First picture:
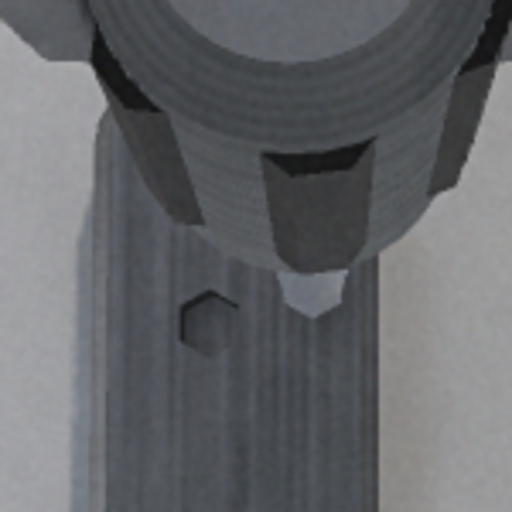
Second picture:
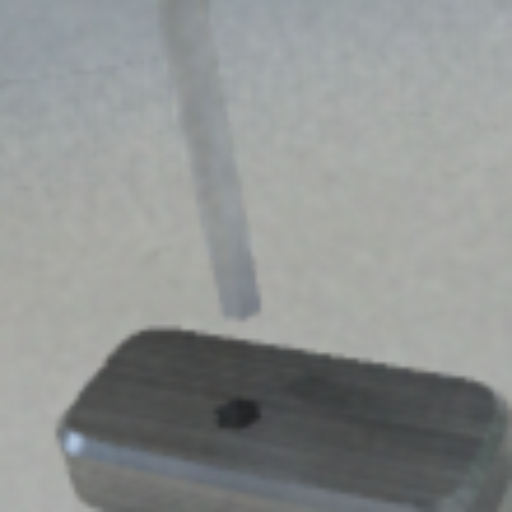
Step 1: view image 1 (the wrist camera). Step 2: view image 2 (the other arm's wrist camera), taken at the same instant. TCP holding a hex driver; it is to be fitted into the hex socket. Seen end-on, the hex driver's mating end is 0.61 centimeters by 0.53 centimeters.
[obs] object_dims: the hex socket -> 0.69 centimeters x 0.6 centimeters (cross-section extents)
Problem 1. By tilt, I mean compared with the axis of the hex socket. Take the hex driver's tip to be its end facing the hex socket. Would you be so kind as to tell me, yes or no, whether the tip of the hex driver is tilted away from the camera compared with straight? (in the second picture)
No
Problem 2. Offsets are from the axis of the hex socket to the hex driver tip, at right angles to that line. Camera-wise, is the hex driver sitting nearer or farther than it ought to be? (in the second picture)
farther
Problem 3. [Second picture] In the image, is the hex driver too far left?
No
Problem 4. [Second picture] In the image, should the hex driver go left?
Yes
